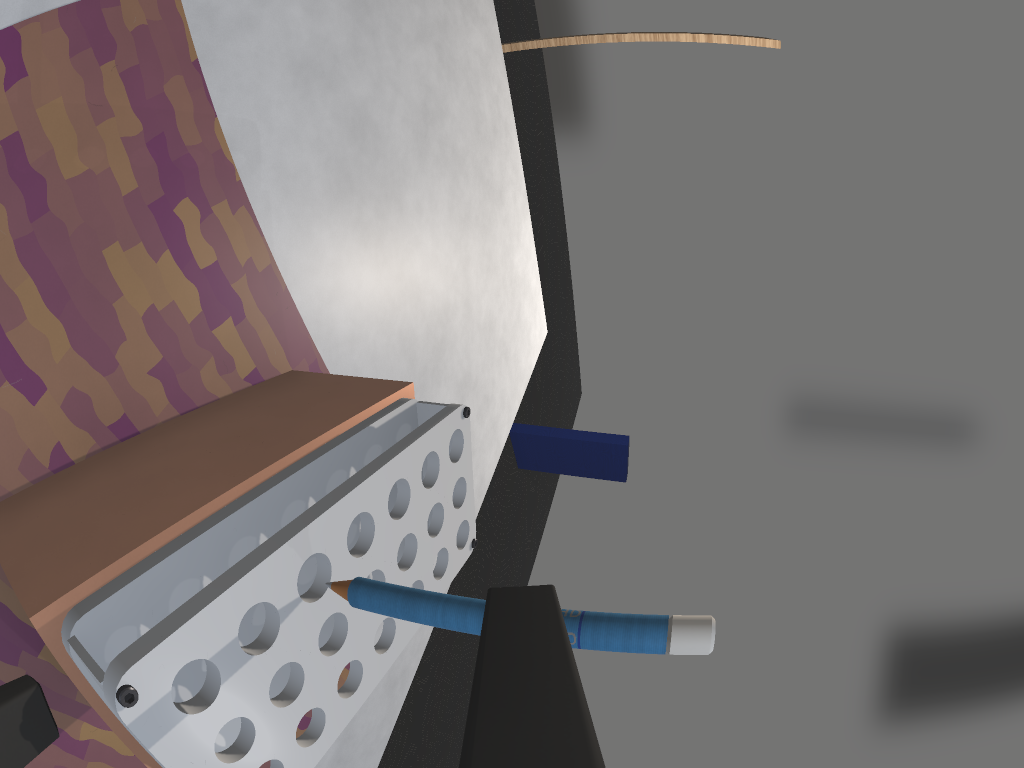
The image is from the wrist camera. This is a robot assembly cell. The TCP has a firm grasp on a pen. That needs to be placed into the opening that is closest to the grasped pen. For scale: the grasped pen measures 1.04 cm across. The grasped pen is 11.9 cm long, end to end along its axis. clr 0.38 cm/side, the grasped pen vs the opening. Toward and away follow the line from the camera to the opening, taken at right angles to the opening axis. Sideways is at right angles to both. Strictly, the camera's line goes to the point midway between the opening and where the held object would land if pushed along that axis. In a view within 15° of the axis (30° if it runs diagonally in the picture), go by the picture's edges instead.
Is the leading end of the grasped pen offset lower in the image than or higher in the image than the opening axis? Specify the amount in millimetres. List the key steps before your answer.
Leading end at [326, 584], opening at [315, 578]
Gap along the axis ≈ 3.1 mm
Pushed straight in, it lands at [319, 581]
Its miss has a component of 1.5 px down in the image
Scale that way ≈ 2.85 px/mm
Offset = 1.5 / 2.85 = 0.5 mm
Answer: 0.5 mm lower

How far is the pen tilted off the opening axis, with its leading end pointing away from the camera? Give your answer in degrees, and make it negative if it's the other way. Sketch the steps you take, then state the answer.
Leading end at [326, 584]
50 mm back along its center line: [459, 613]
If it were straight, that would be at [461, 629]
The difference has a component of 4.9 px closer to the camera
At about 1.15 px/mm, that's 4.9 / 1.15 = 4.3 mm
Its tail end leans asin(4.3 / 50) = 5° that way, so its leading end points farther from the camera
Answer: 5

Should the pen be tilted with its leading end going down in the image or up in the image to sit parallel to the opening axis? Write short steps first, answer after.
Leading end at [326, 584]
50 mm back along its center line: [459, 613]
If it were straight, that would be at [461, 629]
The difference has a component of 14.5 px up in the image
At about 3.34 px/mm, that's 14.5 / 3.34 = 4.3 mm
Its tail end leans asin(4.3 / 50) = 5° that way, so its leading end points down in the image
Answer: Up

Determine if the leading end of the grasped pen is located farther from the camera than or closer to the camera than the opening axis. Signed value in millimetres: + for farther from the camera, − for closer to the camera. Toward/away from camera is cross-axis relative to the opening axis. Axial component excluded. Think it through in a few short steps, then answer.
Leading end at [326, 584], opening at [315, 578]
Gap along the axis ≈ 3.1 mm
Pushed straight in, it lands at [319, 581]
Its miss has a component of 5.4 px farther from the camera
Scale that way ≈ 1.78 px/mm
Offset = 5.4 / 1.78 = 3.0 mm
Answer: 3.0

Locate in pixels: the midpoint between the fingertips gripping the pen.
[522, 618]

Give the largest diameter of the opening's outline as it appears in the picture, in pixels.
51

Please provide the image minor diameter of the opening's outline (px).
32

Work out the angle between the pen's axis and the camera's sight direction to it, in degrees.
50

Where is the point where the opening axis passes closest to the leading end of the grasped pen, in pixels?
[321, 580]

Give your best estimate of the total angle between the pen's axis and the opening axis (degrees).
7
